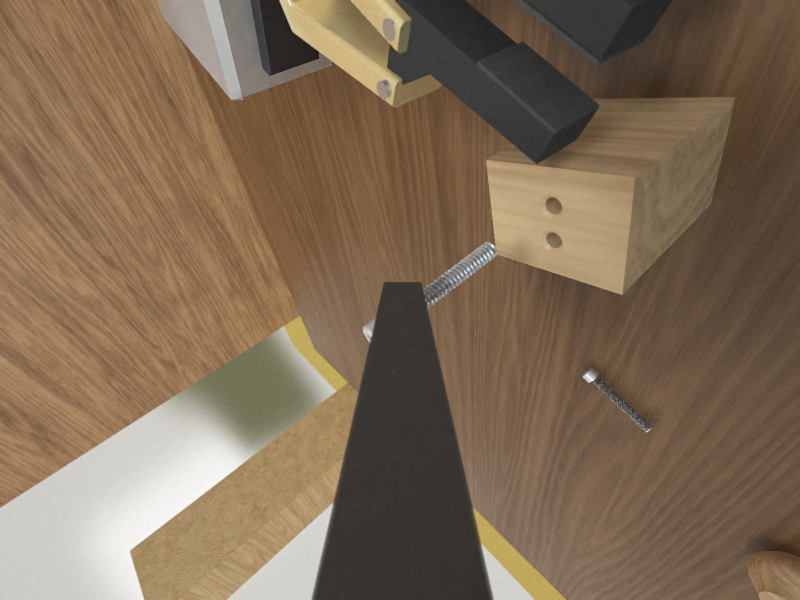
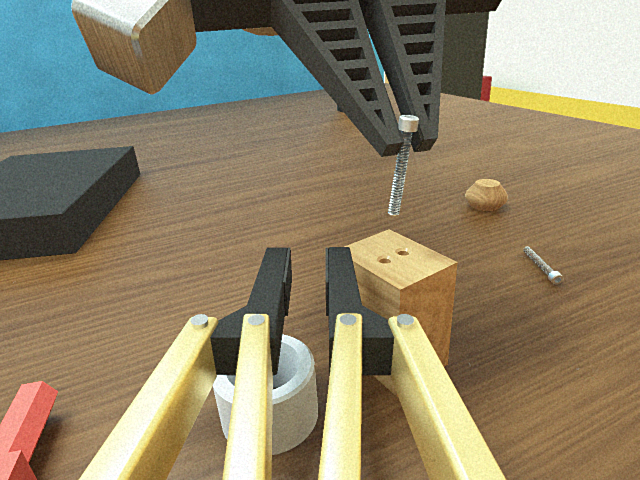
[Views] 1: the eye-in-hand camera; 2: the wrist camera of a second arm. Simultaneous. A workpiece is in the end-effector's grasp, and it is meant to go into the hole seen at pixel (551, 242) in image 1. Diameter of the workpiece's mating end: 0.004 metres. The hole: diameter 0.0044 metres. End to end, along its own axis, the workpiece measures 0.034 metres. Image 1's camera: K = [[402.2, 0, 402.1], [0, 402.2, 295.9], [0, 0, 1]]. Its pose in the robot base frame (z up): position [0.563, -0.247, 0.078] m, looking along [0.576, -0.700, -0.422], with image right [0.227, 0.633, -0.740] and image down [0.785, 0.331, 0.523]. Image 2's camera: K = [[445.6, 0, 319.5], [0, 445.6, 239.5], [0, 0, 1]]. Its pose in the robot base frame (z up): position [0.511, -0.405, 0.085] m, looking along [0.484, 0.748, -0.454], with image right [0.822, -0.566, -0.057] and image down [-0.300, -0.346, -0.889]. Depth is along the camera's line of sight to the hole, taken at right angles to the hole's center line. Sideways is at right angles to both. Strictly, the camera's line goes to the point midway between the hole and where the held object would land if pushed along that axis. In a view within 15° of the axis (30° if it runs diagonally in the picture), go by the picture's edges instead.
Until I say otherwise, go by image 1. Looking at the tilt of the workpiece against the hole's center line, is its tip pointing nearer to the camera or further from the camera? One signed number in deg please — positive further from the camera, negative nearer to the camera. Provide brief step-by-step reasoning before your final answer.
If it were straight, the workpiece would be seen about 51° from end-on
It's seen about 59° from end-on
Its back end leans 59 - 51 = 8° further from the camera, so its tip points nearer to the camera
Answer: -8
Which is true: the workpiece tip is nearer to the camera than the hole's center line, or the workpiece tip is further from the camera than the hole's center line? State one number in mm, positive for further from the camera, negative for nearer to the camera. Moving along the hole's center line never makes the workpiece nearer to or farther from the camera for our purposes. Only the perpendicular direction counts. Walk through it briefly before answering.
Image 1: tip at [491, 248], hole at [551, 242]
Image 2: tip at [393, 213], hole at [403, 251]
Let g be the gap along the axis, d the offset away from image 1's camera, and s the offset downward in image 1
s ≈ -7.3 mm
In image 1 it looks 10.4 mm out along the axis: 0.7 g + 0.71 d + 0.03 s = 10.4
In image 2 it looks -3.8 mm across the axis (right is positive): 1.0 d + 0.01 s = -3.8
Solving: g = 19.0 mm, d = -3.7 mm
Answer: -3.7
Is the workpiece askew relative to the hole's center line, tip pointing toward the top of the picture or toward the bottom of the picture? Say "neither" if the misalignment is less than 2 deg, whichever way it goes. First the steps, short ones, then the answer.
Tip at [491, 248]
10 mm back along its center line: [458, 273]
If it were straight, that would be at [460, 271]
The difference has a component of 0.6 px toward the bottom of the picture
At about 4.72 px/mm, that's 0.6 / 4.72 = 0.1 mm
Its back end leans asin(0.1 / 10) = 1° that way, so its tip points toward the top of the picture
Answer: neither
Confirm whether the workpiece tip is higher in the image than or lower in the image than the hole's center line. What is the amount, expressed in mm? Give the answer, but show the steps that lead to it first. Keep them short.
Tip at [491, 248], hole at [551, 242]
Gap along the axis ≈ 19.0 mm
Pushed straight in, it lands at [542, 211]
Its miss has a component of 30.1 px toward the top of the picture
Scale that way ≈ 4.11 px/mm
Offset = 30.1 / 4.11 = 7.3 mm
Answer: 7.3 mm higher
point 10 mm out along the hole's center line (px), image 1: [527, 261]
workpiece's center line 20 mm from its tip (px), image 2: [402, 158]
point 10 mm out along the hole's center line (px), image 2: [404, 228]
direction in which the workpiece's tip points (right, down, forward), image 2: [-0.07, 0.88, 0.47]
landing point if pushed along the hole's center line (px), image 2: [392, 260]
